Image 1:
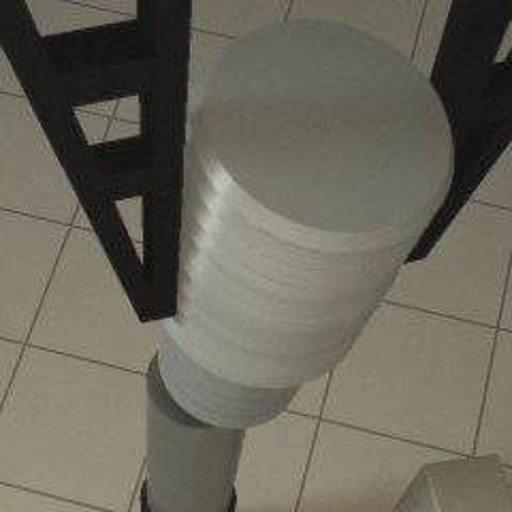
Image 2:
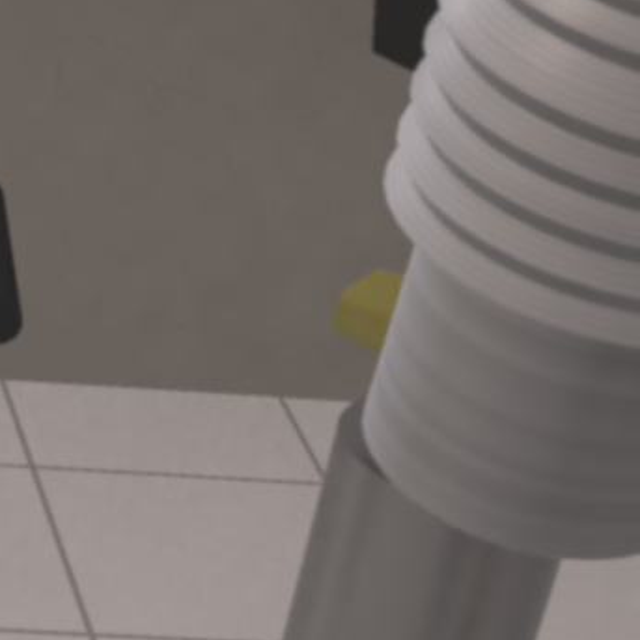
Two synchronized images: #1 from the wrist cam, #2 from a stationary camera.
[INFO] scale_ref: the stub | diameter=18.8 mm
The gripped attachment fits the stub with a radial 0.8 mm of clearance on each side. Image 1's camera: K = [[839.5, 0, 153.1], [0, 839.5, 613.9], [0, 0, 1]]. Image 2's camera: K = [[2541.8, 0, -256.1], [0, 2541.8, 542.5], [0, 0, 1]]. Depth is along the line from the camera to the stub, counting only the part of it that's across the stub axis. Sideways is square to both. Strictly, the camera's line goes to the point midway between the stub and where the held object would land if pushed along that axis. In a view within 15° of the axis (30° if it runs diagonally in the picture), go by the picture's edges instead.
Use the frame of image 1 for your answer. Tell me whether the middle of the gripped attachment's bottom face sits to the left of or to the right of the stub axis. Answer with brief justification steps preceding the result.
Bottom at (230, 362), stub at (201, 379)
Gap along the axis ≈ 1.8 mm
Pushed straight on, it lands at (229, 368)
Its miss has a component of 26.0 px to the right
Scale that way ≈ 5.82 px/mm
Offset = 26.0 / 5.82 = 4.5 mm
Answer: right
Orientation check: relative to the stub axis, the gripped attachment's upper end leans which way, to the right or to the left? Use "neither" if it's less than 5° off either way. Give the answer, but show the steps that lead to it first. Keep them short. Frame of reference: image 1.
Bottom at (230, 362)
50 mm back along its center line: (326, 129)
If it were straight, that would be at (271, 106)
The difference has a component of 57.3 px to the right
At about 8.87 px/mm, that's 57.3 / 8.87 = 6.5 mm
Its upper end leans asin(6.5 / 50) = 7° that way, so its bottom points to the left
Answer: right
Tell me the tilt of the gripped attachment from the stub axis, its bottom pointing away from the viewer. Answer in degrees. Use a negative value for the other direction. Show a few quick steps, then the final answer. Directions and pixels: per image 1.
If it were straight, the gripped attachment would be seen about 34° from end-on
It's seen about 33° from end-on
Its upper end leans 34 - 33 = 1° toward the viewer, so its bottom points away from the viewer
Answer: 1
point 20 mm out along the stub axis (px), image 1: (209, 304)
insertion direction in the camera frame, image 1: [-0.01, 0.29, 0.96]
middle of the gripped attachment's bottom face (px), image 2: (527, 457)
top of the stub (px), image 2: (461, 449)
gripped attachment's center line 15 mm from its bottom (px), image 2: (589, 288)
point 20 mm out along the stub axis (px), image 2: (531, 206)
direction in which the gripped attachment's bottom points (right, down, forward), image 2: [-0.10, 0.78, 0.62]
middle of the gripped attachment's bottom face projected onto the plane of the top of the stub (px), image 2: (521, 478)
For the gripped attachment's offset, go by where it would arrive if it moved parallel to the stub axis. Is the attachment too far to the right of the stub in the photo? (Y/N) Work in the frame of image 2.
Y
